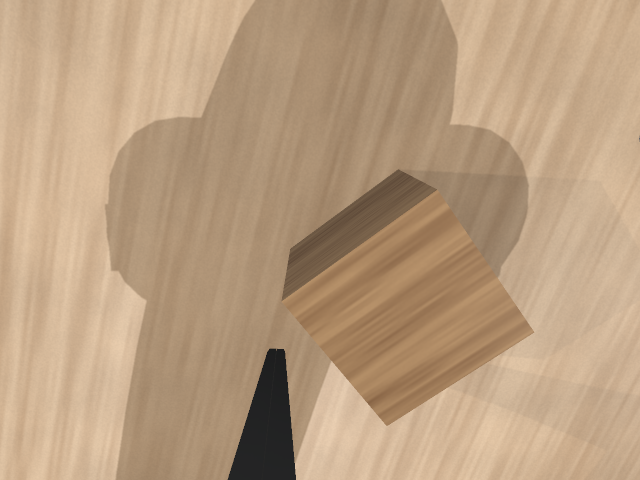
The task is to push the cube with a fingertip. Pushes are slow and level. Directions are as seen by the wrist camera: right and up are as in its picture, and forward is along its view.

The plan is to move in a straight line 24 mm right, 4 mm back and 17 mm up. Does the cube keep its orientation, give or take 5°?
Yes.
